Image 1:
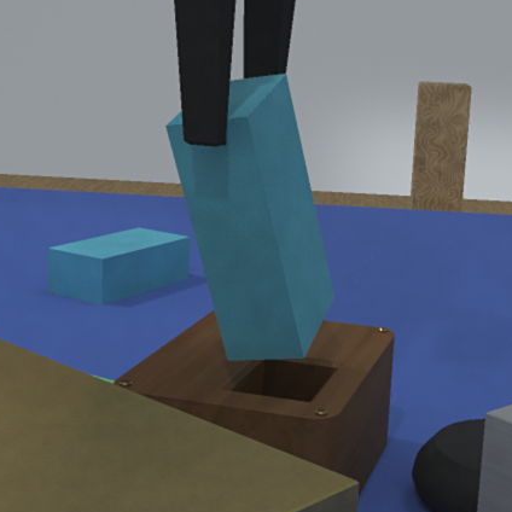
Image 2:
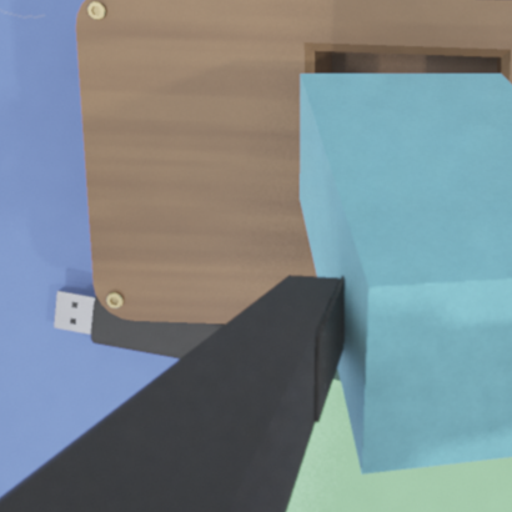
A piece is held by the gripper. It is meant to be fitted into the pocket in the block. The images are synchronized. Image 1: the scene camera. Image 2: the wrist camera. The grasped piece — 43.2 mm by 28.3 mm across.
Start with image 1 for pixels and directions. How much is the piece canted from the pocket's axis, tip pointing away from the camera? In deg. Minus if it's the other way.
12
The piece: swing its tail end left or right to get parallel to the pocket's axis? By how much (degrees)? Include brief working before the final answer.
Tip at [283, 327]
50 mm back along its center line: [253, 202]
If it were straight, that would be at [289, 192]
The difference has a component of 35.6 px left
At about 2.86 px/mm, that's 35.6 / 2.86 = 12.4 mm
Its tail end leans asin(12.4 / 50) = 14° that way, so its tip points right
Answer: Right, 14 degrees
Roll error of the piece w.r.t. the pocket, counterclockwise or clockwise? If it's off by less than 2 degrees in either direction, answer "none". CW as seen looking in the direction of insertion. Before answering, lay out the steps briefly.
Across its tip, its midline runs from [246, 329] to [320, 326]
Matched to the pocket, that would run from [246, 329] to [320, 325]
So it's rolled about 1° clockwise
Answer: none
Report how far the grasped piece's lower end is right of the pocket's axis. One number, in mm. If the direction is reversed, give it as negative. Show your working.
Tip at [283, 327], pocket at [285, 375]
Gap along the axis ≈ 17.7 mm
Pushed straight in, it lands at [280, 374]
Its miss has a component of 4.4 px left
Scale that way ≈ 2.73 px/mm
Offset = 4.4 / 2.73 = 1.6 mm
Answer: -1.6
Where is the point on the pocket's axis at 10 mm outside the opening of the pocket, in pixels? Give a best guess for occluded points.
[286, 348]
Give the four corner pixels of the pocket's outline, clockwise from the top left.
[227, 388], [265, 353], [338, 362], [307, 400]
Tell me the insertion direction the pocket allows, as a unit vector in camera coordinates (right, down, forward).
[-0.05, 0.98, 0.20]
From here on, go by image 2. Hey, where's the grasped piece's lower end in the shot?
[400, 136]
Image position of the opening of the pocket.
[406, 116]
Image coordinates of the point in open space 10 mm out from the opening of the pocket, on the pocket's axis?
[403, 123]
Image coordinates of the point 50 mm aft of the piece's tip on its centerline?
[456, 240]
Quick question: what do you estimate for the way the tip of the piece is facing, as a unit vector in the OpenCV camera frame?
[-0.25, -0.41, 0.88]
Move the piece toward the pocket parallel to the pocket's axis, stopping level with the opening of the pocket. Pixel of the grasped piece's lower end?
[405, 123]
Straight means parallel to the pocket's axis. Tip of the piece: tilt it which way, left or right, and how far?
15° to the right
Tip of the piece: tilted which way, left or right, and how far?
15° to the left
